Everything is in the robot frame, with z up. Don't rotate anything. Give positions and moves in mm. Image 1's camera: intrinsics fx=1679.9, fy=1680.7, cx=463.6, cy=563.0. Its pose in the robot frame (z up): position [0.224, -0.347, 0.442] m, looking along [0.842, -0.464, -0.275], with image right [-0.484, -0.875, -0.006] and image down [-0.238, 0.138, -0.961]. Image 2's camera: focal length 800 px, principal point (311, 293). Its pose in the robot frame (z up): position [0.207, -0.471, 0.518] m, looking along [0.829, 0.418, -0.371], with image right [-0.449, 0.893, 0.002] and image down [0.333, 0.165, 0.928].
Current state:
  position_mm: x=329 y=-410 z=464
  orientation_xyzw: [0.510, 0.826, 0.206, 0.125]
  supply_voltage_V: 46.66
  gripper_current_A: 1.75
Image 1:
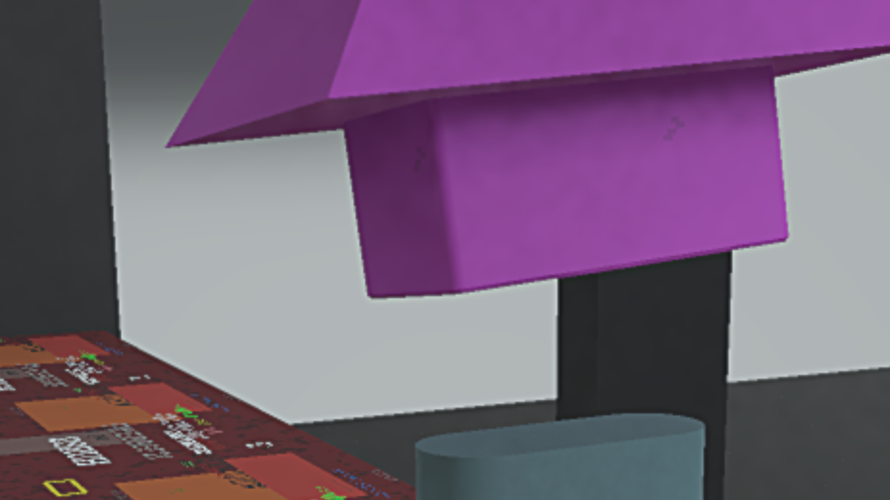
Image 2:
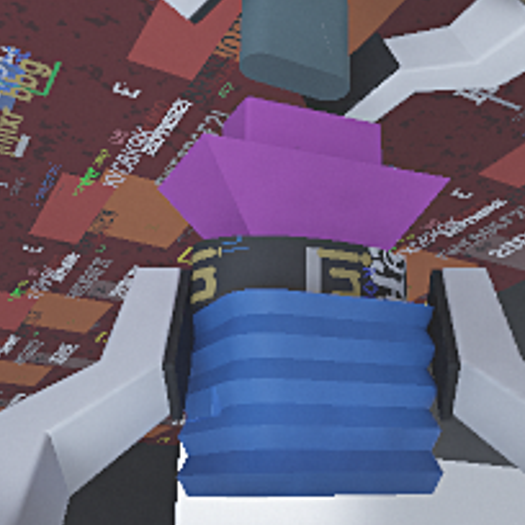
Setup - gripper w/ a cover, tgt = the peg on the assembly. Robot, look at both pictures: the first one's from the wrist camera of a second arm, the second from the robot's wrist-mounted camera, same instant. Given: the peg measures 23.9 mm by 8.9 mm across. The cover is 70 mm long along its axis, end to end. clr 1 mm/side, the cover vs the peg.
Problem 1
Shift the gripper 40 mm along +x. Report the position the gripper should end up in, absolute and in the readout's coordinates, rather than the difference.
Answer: x=369 y=-410 z=464
